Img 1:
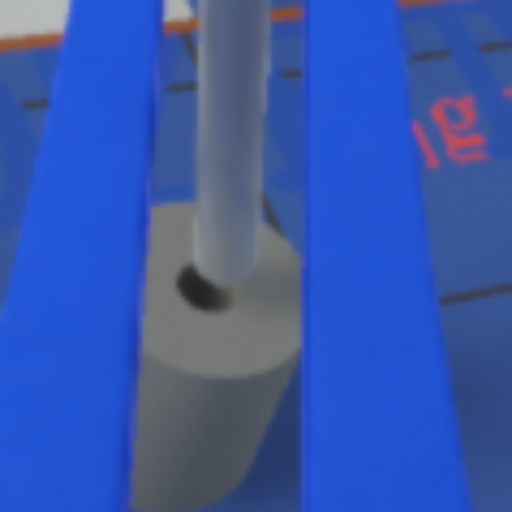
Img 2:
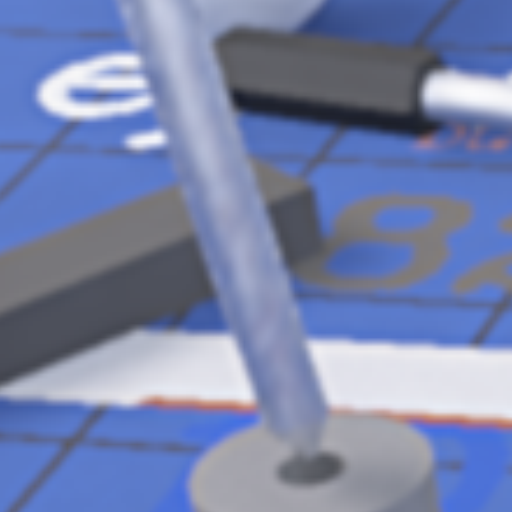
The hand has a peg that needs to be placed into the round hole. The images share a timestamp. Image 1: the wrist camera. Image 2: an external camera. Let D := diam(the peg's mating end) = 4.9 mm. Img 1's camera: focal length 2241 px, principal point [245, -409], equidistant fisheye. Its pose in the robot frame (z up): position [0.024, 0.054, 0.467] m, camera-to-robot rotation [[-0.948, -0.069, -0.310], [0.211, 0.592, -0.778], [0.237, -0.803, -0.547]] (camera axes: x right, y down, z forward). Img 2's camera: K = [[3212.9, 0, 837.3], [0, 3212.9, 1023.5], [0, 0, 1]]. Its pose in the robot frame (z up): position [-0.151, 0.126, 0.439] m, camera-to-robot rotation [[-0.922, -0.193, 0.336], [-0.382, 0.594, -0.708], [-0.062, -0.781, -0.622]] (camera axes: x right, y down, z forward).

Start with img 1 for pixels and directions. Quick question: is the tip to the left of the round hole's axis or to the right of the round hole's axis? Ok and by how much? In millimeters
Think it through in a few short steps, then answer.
Tip at [224, 282], round hole at [208, 286]
Gap along the axis ≈ 1.7 mm
Pushed straight in, it lands at [219, 296]
Its miss has a component of 13.5 px to the right
Scale that way ≈ 12.68 px/mm
Offset = 13.5 / 12.68 = 1.1 mm
Answer: Right, 1.1 mm
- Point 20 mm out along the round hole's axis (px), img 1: [270, 124]
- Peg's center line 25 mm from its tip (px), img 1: [233, 63]
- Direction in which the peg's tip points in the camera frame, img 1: [-0.03, 0.83, 0.56]
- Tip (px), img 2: [309, 454]
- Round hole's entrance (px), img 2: [311, 468]
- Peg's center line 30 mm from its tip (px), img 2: [170, 41]
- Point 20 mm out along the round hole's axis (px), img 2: [263, 209]
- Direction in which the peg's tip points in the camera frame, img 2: [0.23, 0.83, 0.50]
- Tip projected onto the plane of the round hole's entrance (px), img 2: [313, 476]

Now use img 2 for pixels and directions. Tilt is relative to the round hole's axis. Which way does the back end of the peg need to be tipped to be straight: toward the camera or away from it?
The back end needs to be tipped toward the camera.

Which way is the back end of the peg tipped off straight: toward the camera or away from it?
The back end is tipped away from the camera.

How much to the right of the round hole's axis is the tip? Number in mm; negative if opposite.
0.1

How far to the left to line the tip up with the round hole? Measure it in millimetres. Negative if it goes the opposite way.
0.1
